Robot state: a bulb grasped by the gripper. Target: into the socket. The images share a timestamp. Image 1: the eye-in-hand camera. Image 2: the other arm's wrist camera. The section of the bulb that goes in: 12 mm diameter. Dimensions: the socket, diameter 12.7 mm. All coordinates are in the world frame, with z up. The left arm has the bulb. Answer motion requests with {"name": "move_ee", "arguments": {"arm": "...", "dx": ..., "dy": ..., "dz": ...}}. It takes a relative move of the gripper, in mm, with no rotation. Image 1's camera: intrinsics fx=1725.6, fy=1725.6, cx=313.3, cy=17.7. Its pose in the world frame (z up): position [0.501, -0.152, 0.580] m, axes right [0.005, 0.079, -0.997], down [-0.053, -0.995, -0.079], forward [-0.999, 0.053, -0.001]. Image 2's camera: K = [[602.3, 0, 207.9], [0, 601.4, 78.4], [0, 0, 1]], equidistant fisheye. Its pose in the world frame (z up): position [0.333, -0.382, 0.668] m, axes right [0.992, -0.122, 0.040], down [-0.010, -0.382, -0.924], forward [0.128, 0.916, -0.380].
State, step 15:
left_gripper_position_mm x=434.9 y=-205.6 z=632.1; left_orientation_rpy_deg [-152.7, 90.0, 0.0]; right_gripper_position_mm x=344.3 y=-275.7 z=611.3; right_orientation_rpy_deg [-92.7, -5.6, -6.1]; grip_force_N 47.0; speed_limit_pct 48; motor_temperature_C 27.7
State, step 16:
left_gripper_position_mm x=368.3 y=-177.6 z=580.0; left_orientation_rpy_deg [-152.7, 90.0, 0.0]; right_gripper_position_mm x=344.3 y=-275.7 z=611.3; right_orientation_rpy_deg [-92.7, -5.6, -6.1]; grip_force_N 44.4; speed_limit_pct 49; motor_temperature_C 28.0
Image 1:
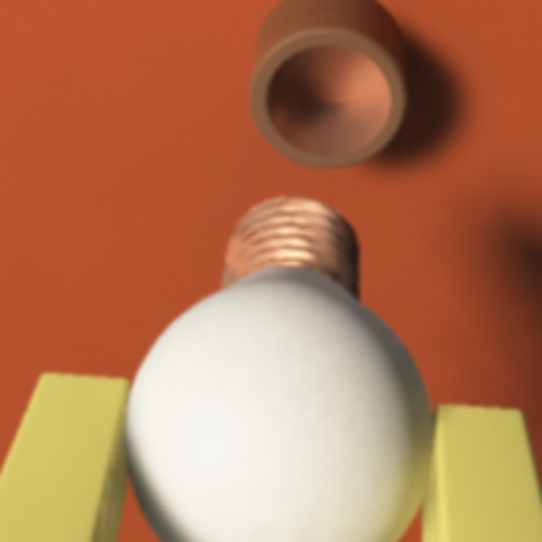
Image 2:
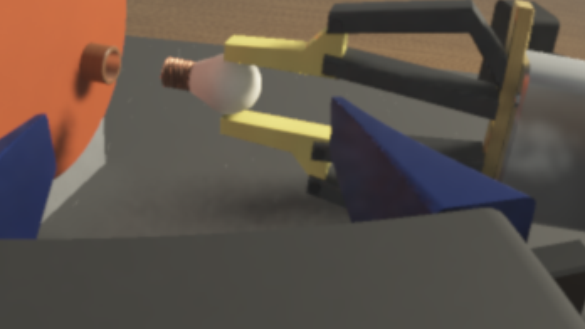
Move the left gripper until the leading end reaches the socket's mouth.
{"name": "move_ee", "arguments": {"arm": "left", "dx": -21.5, "dy": 13.5, "dz": -2.2}}
